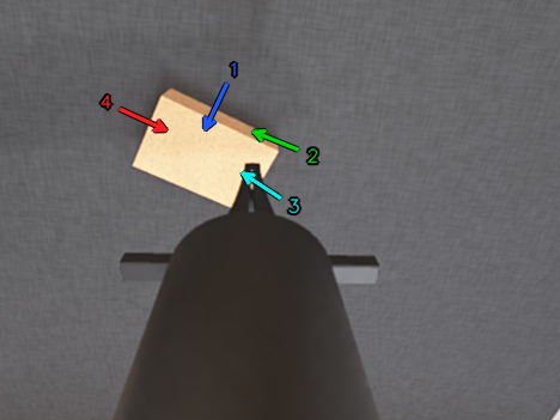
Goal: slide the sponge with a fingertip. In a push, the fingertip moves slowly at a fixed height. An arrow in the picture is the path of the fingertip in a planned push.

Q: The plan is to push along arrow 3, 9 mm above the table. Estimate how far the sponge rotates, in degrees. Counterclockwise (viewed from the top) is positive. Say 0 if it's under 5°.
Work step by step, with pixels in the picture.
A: The push goes from (279, 197) to (243, 173).
In the picture, it goes mostly left.
The center of mass is at (207, 151).
The push's line passes through the center of mass.
Pushing left, through the center of mass, slides it with almost no turn.
Answer: 0
